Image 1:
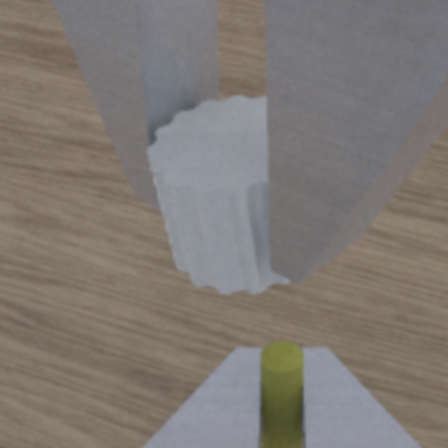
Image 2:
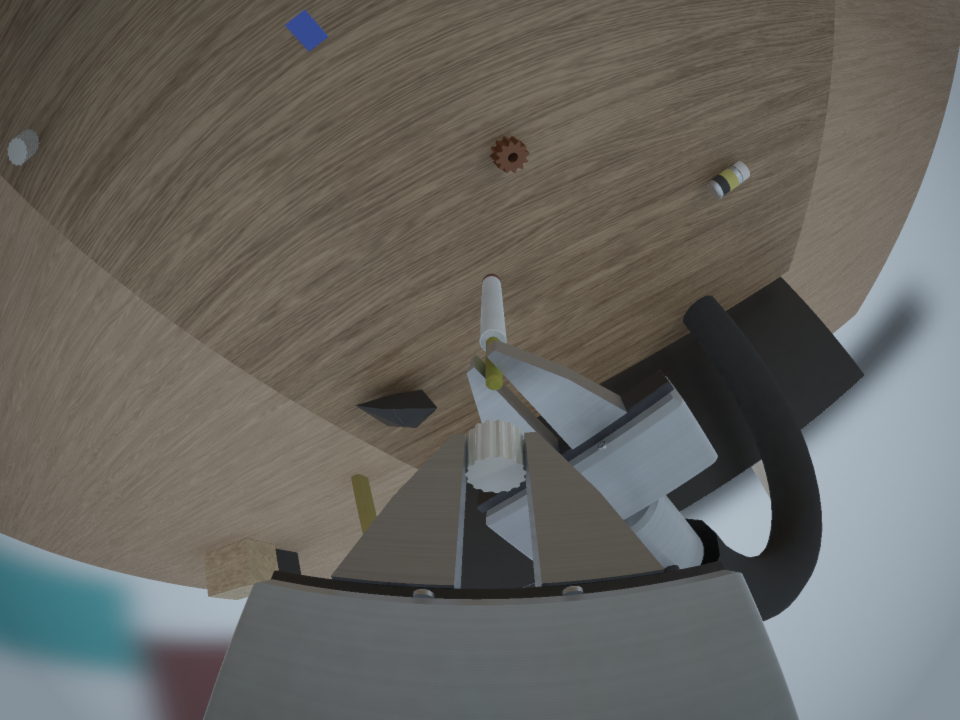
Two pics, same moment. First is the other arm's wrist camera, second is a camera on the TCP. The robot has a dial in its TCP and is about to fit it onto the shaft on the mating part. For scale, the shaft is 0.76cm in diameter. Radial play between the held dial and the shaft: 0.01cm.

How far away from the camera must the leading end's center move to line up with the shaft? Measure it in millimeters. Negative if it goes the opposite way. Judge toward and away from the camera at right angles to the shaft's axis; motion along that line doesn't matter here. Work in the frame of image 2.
-7.5
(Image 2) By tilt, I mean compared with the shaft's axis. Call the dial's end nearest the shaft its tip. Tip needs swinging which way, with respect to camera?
Away from the camera.
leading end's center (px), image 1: [246, 239]
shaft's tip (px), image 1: [281, 349]
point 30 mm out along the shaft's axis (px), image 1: [281, 200]
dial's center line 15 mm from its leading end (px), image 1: [232, 154]
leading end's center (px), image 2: [495, 439]
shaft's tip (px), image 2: [494, 384]
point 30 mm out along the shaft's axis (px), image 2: [495, 428]
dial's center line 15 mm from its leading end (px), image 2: [495, 470]
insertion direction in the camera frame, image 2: [0.01, -0.47, 0.88]
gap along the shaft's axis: 27.2 mm
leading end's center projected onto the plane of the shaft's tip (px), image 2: [494, 399]
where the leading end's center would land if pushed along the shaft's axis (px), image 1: [251, 373]
